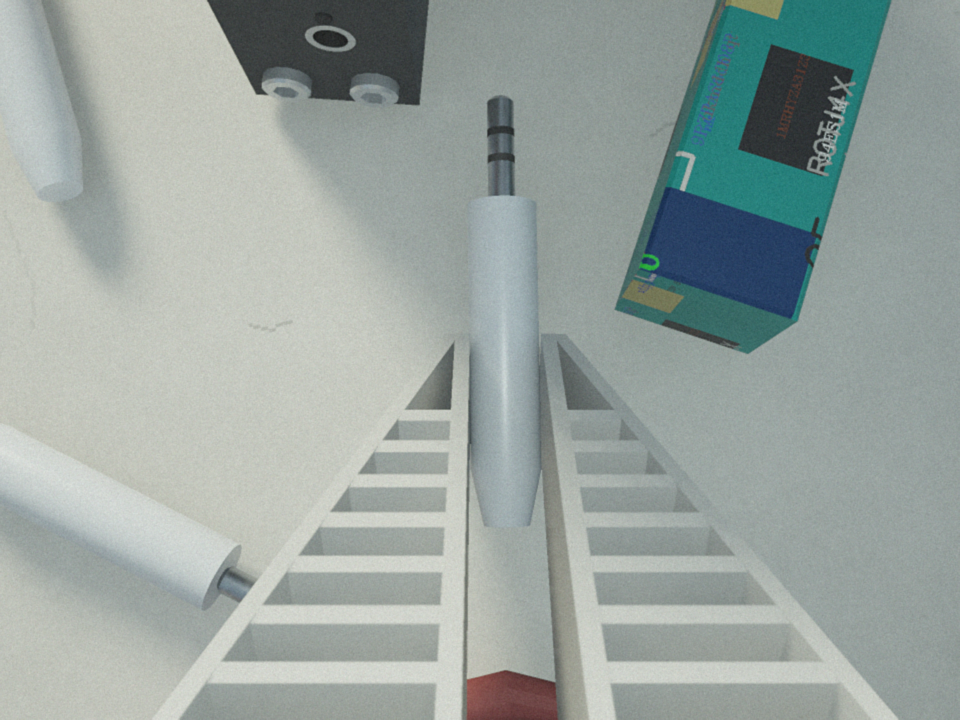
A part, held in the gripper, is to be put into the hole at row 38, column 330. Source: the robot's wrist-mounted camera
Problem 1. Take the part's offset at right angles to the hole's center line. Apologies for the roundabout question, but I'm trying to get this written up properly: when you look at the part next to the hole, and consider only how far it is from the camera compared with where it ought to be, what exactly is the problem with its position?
It's too far from the camera
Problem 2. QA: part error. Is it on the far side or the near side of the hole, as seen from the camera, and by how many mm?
Far side, 7.9 mm
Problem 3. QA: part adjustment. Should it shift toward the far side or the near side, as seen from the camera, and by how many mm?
Near side, 7.9 mm
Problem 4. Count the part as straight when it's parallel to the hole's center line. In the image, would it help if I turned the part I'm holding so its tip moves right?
Yes
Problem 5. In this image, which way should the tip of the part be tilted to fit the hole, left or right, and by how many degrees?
Right, 5 degrees
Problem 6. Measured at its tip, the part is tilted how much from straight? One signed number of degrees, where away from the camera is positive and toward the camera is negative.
-4°
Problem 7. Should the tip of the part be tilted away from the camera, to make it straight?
Yes
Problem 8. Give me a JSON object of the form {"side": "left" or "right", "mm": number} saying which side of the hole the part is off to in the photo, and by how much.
{"side": "right", "mm": 21.6}
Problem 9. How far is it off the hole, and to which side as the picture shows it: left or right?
21.6 mm to the right
